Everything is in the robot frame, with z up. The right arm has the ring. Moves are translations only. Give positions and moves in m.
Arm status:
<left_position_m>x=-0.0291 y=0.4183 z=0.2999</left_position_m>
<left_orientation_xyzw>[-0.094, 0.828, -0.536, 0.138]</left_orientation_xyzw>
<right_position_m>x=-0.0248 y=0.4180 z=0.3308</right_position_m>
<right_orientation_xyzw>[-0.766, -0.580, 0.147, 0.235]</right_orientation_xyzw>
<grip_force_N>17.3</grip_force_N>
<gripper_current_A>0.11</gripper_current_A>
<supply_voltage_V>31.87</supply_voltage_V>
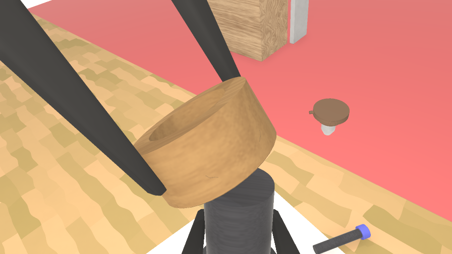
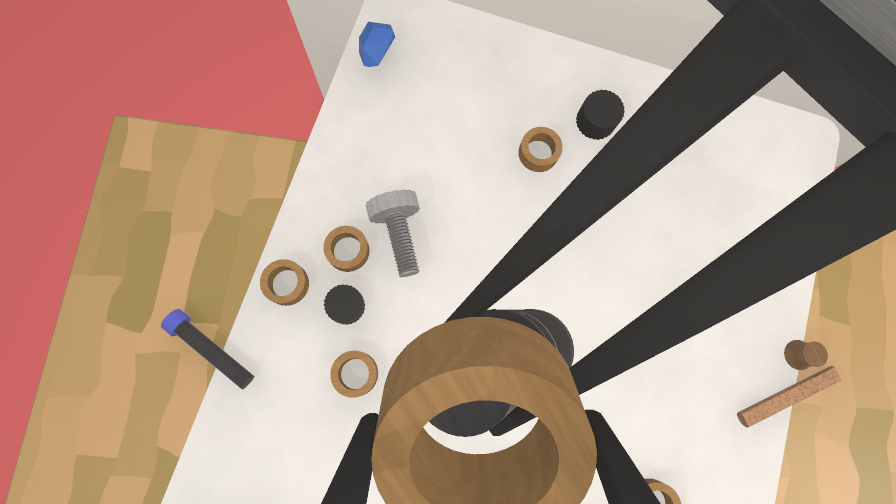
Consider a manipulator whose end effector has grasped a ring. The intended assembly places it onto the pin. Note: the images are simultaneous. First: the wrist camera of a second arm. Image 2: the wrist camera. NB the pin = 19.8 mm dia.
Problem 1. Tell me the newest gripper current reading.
0.11 A
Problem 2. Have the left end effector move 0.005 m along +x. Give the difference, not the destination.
x=0.0050 y=0.0000 z=0.0000
